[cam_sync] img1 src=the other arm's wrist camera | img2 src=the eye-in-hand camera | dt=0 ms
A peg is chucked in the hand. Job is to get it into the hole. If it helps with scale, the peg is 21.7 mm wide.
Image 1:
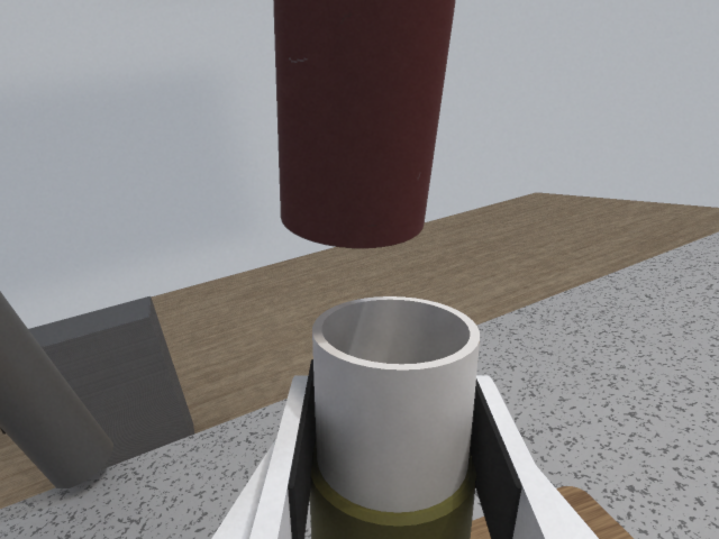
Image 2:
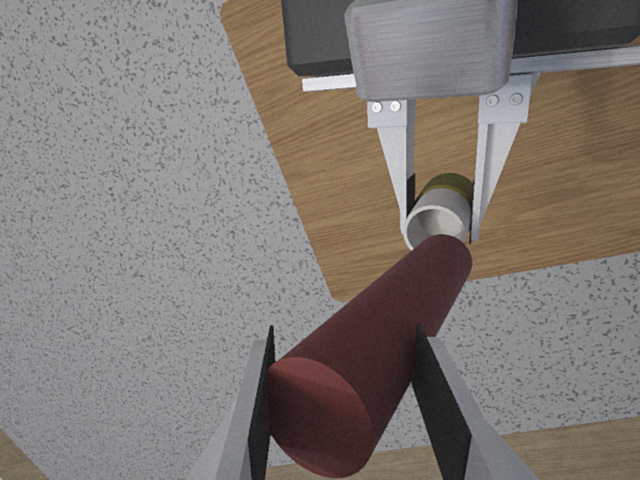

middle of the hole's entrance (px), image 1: (395, 326)
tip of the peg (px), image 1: (352, 216)
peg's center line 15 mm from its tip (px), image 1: (358, 114)
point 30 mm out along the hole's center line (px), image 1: (400, 124)
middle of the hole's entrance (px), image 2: (433, 234)
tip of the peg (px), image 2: (442, 261)
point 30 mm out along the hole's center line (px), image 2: (418, 266)
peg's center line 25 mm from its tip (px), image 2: (426, 280)
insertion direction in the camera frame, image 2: [0.42, -0.41, 0.81]
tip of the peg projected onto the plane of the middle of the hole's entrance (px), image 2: (449, 243)
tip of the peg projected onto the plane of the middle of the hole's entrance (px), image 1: (353, 316)

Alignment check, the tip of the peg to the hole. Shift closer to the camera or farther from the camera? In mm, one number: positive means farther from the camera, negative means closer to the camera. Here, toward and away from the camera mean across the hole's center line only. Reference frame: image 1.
-3.5

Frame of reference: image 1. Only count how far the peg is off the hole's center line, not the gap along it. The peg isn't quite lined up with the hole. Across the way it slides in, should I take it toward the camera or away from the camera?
toward

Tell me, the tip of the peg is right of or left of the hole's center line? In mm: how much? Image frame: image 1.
6.7 mm left

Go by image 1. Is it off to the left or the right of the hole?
left

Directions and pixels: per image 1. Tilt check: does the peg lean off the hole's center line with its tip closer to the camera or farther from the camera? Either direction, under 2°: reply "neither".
farther

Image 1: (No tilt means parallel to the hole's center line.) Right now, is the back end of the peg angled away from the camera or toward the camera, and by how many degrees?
Toward the camera, 11.4 degrees

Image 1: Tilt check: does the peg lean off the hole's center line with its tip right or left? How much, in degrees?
3.7° left

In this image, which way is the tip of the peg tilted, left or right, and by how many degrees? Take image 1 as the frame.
Left, 3.7 degrees

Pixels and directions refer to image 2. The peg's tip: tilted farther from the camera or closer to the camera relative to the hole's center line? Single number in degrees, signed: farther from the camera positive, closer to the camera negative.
10.0
